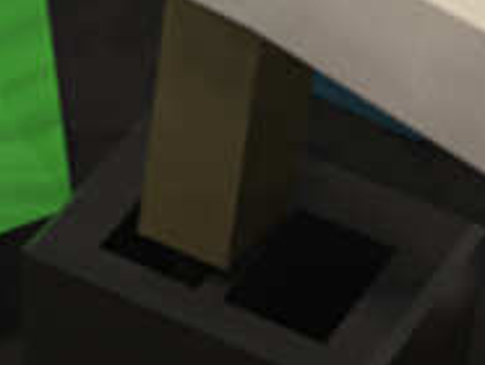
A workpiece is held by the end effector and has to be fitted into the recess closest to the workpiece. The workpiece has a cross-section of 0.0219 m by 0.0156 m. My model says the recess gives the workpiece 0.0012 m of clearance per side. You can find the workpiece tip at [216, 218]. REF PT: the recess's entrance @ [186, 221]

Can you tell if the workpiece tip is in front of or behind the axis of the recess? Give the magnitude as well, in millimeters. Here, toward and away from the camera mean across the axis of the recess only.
2.5 mm in front
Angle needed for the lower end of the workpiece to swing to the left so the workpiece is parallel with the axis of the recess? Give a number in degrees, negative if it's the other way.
-4
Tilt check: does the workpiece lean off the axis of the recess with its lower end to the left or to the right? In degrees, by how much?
4° left
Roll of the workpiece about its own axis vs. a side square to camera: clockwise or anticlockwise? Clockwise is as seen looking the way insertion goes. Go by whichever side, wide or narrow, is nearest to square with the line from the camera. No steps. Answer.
Clockwise
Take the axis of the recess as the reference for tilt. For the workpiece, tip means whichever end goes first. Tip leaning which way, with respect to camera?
Toward the camera.
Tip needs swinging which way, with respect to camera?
Away from the camera.
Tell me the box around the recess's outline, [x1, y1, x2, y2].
[97, 156, 273, 290]
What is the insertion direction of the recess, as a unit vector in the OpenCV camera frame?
[0.04, 0.70, 0.72]
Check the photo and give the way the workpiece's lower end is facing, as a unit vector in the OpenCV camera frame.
[-0.05, 0.79, 0.61]
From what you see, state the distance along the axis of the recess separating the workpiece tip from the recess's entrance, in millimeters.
3.3
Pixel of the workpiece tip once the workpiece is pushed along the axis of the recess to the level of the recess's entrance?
[215, 233]
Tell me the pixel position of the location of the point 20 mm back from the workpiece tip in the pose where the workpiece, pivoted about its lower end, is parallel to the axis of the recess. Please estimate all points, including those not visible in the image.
[220, 124]
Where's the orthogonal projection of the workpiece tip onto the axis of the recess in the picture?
[186, 206]
